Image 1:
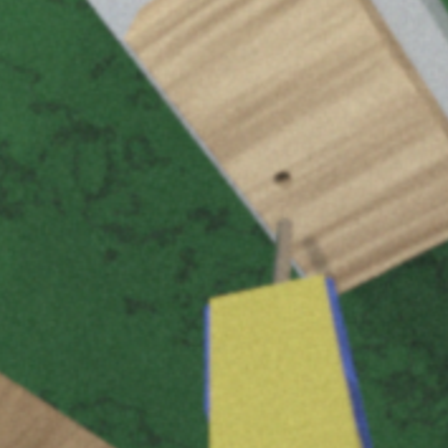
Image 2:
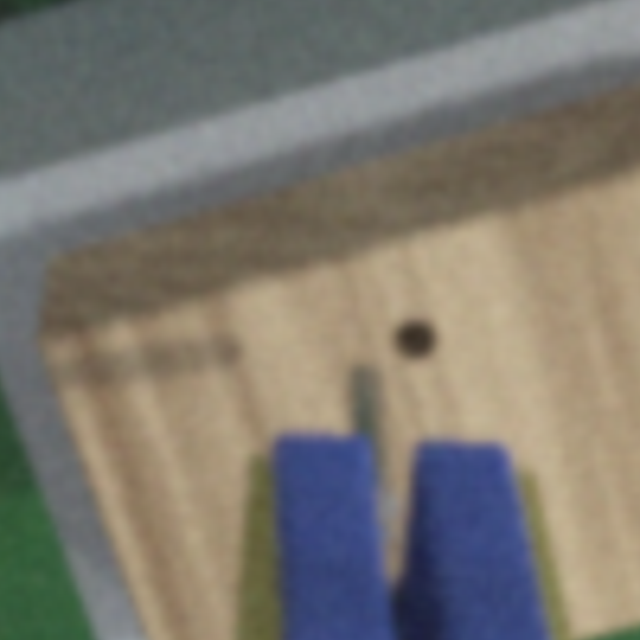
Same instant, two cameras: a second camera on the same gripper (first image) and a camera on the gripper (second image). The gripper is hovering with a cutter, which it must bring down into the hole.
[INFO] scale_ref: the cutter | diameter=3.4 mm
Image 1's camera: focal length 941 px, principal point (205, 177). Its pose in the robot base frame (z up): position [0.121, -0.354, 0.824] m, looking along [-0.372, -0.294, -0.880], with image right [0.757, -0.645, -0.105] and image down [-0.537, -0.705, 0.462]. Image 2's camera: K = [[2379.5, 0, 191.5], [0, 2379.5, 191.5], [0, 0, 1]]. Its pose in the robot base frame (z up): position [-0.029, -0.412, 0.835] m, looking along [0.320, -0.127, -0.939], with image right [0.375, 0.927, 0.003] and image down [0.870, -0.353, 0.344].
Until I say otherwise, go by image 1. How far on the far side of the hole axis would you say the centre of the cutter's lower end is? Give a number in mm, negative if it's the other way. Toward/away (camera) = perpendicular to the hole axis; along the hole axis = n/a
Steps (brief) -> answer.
Image 1: leading end at (285, 223), hole at (282, 179)
Image 2: leading end at (363, 380), hole at (414, 340)
Let g be the gap along the axis, d the offset away from image 1's camera, and s the offset to the right in image 1
s ≈ 1.1 mm
In image 1 it looks 9.1 mm out along the axis: 0.47 g + 0.88 d - 0.01 s = 9.1
In image 2 it looks 2.3 mm out along the axis: 0.41 g - 0.49 d + 0.77 s = 2.3
Solving: g = 9.7 mm, d = 5.2 mm
Final answer: +5.2
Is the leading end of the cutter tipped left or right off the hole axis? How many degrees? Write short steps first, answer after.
Leading end at (285, 223)
20 mm back along its center line: (281, 279)
If it were straight, that would be at (282, 276)
The difference has a component of 0.7 px left
At about 5.24 px/mm, that's 0.7 / 5.24 = 0.1 mm
Its back end leans asin(0.1 / 20) = 0° that way
Final answer: 0°
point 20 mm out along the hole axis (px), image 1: (279, 226)
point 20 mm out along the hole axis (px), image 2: (437, 440)
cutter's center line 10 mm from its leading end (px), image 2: (368, 429)
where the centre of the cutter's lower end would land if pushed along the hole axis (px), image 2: (355, 333)
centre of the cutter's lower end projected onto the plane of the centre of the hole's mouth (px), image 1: (286, 200)
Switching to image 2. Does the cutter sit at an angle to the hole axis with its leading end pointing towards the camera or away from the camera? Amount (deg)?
away, 1°
